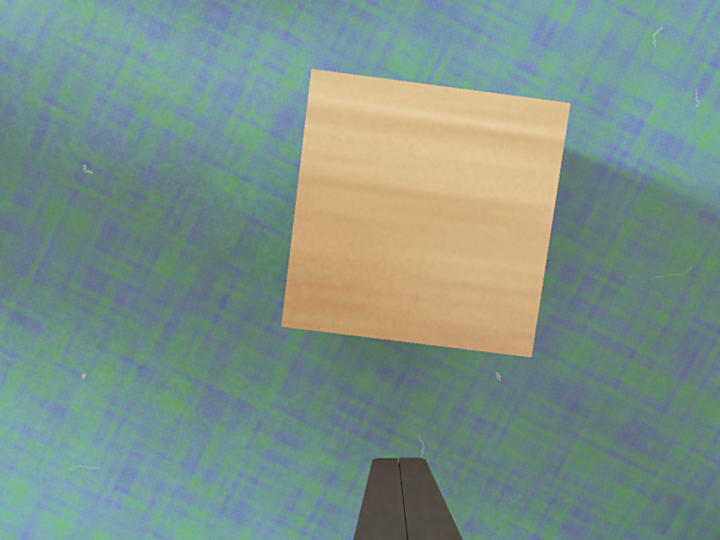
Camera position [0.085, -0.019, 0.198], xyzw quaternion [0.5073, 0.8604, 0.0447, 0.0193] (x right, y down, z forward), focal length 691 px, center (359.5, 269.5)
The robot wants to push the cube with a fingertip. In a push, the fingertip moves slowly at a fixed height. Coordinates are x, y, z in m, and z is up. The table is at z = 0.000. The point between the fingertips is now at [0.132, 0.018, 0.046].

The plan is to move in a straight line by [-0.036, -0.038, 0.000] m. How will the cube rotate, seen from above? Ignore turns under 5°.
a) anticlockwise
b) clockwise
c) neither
b
